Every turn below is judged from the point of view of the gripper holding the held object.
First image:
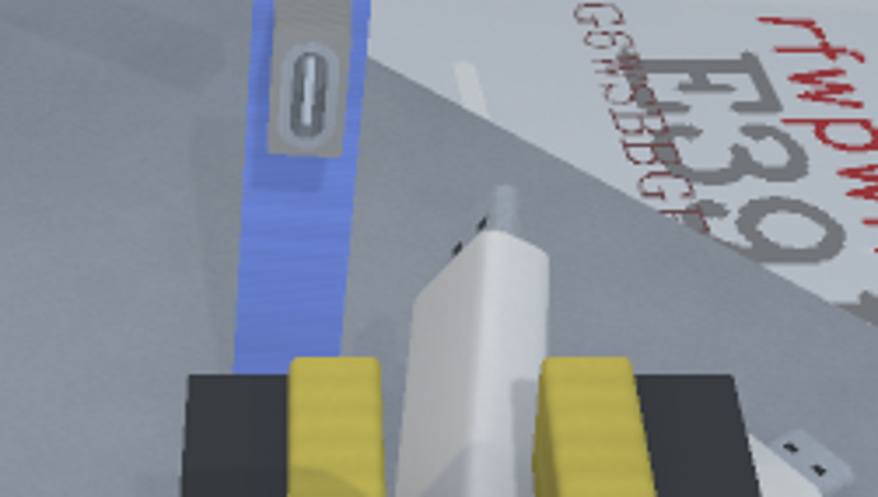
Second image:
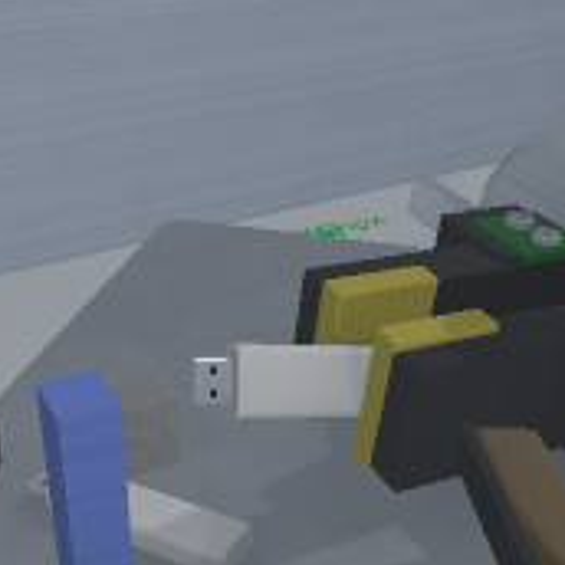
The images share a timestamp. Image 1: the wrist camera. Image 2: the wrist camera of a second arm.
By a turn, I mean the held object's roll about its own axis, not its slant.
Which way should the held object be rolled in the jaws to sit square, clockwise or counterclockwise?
Counterclockwise
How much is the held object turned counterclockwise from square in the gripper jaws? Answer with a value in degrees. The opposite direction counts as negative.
-29
